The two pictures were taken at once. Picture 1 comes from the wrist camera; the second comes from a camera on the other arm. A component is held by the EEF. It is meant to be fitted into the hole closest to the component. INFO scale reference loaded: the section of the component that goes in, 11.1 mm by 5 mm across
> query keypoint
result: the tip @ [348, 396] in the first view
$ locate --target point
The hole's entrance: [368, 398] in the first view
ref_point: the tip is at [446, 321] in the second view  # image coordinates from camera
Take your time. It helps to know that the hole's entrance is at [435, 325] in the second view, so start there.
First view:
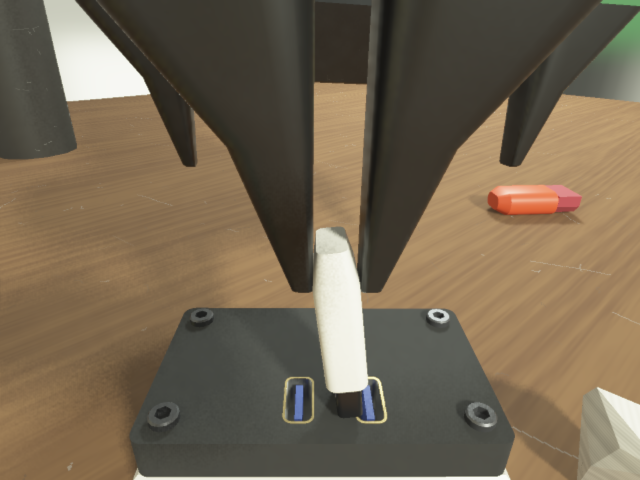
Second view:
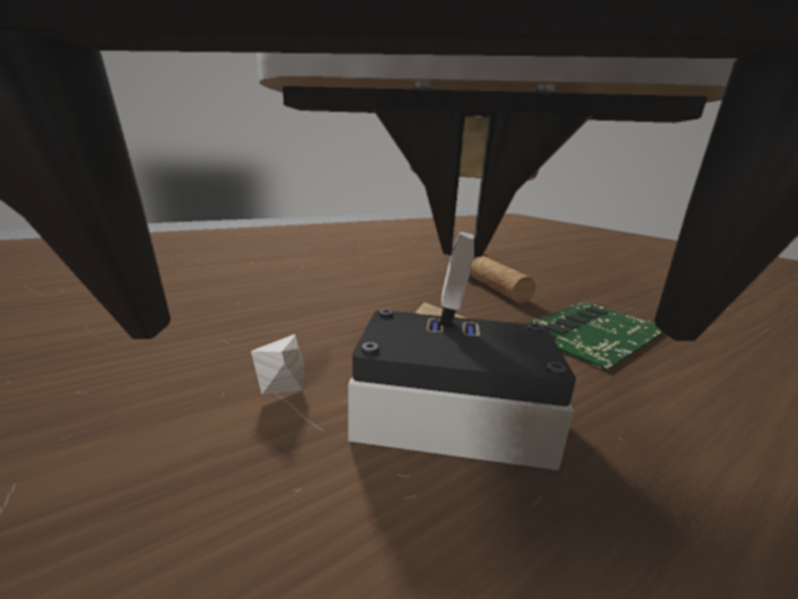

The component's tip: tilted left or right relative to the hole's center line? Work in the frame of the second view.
left

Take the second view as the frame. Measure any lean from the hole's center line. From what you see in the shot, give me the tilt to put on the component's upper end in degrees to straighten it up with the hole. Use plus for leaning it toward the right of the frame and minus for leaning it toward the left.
-7.1°

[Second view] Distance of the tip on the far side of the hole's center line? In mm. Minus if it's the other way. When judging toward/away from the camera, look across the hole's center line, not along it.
1

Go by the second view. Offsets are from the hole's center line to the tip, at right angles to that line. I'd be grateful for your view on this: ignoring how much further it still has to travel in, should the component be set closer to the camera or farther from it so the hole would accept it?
closer
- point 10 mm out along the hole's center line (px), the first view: [371, 361]
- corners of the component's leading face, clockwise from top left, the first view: [335, 377], [358, 375], [363, 417], [337, 419]
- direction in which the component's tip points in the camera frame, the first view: [0.11, 0.88, 0.45]
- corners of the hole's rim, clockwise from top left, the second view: [429, 319], [442, 320], [441, 331], [427, 330]
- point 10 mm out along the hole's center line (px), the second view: [437, 302]
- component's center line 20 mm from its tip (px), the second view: [457, 274]
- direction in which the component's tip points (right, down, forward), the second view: [-0.17, 0.92, 0.36]
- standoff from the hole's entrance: 2 mm
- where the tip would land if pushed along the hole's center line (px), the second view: [445, 325]
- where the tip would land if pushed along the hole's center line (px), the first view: [348, 402]
